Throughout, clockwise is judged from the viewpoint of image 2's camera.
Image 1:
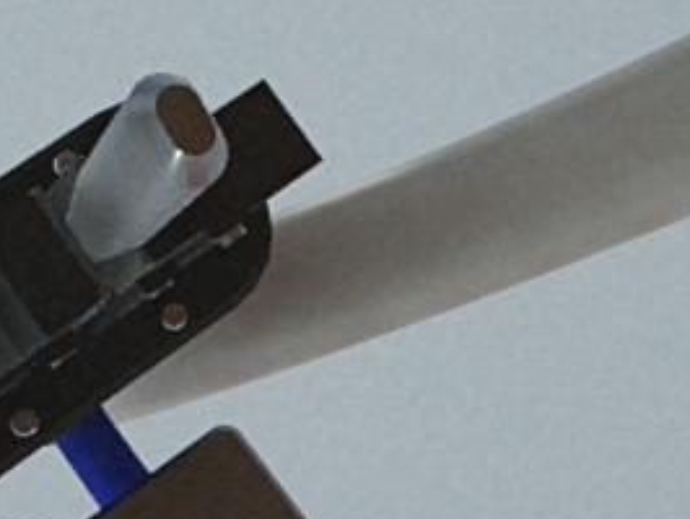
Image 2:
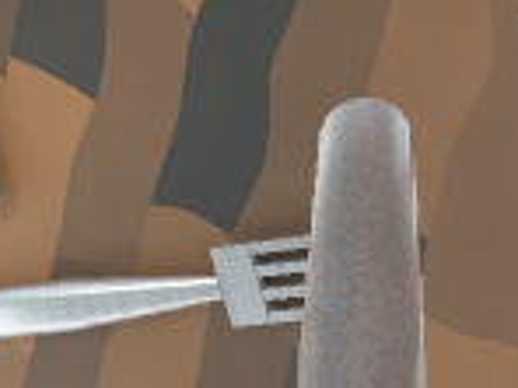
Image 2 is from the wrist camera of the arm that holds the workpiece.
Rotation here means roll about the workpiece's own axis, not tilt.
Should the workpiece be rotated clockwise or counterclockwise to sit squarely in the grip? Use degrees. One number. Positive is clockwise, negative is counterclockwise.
6
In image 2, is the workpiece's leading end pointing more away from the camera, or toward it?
Away
